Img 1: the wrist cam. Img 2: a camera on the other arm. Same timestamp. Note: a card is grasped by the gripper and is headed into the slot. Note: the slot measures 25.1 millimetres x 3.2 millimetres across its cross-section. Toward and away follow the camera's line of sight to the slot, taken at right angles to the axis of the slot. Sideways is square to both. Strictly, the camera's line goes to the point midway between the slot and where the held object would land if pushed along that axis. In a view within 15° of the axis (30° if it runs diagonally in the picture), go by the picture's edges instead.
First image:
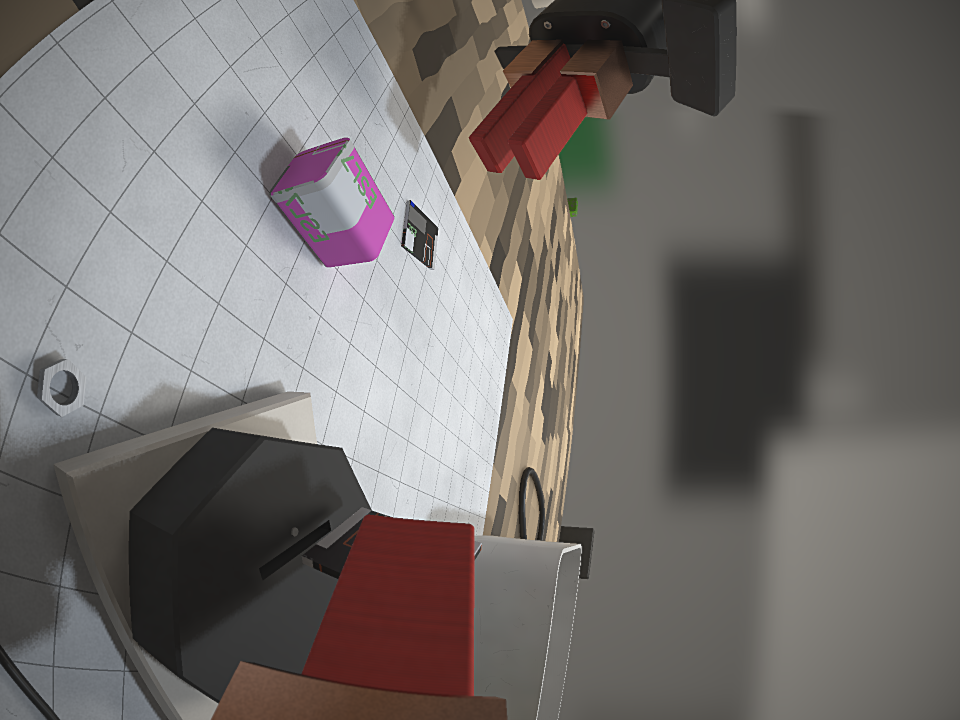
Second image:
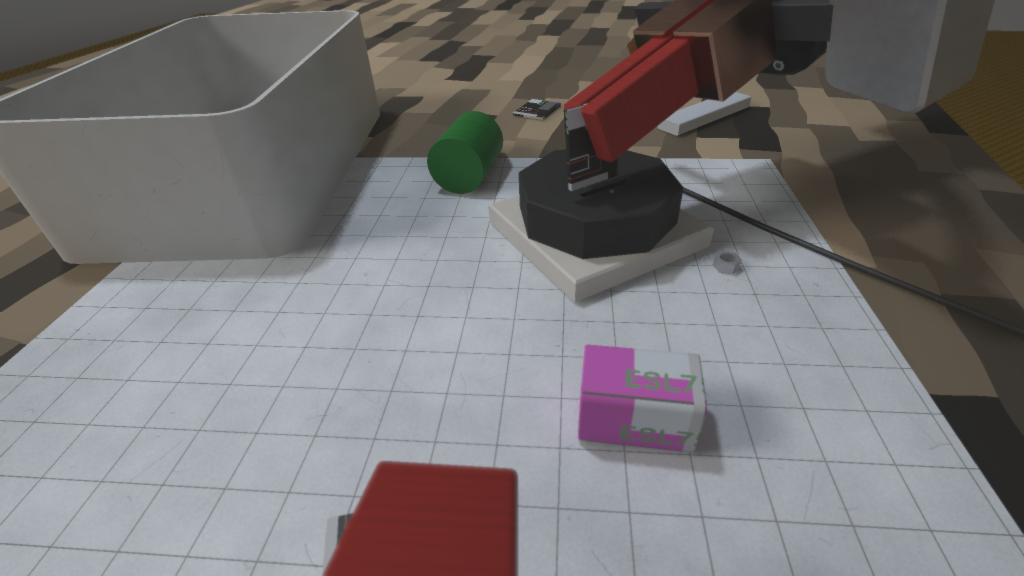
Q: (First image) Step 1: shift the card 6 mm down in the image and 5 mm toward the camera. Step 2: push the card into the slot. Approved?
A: No. Tilt the card's rear end 6.5 degrees up in the image and 5.4 degrees toward the camera, pivoting on its leading end. Twist it 2.2 degrees clockwise, as seen from its rear end. Then make that move, and guide it straight in.
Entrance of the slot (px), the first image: [298, 548]
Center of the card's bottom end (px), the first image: [333, 533]
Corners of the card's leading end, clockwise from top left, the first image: [300, 555], [361, 506], [361, 513], [302, 563]
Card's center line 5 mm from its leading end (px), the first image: [351, 540]
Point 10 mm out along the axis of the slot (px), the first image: [332, 558]
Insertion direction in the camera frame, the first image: [-0.94, 0.01, 0.34]
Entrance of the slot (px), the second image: [605, 188]
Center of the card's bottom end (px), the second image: [593, 182]
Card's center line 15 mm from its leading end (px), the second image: [592, 147]
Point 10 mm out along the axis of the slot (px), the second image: [606, 166]
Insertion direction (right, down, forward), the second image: [0.03, 0.77, 0.63]
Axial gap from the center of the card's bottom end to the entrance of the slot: 5 mm
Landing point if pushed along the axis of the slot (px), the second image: [592, 193]
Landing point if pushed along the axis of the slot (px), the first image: [317, 528]
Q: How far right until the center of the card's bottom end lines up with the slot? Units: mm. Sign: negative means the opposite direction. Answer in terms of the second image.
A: 5
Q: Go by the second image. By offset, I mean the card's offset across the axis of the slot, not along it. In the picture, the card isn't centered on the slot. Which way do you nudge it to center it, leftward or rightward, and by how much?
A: Rightward, 5 mm
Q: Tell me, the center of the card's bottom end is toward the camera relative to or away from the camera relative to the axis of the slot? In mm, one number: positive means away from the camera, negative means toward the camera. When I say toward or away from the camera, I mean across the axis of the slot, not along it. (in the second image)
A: -6
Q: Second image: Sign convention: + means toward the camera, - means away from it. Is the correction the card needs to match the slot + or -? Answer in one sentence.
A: The correction is -.
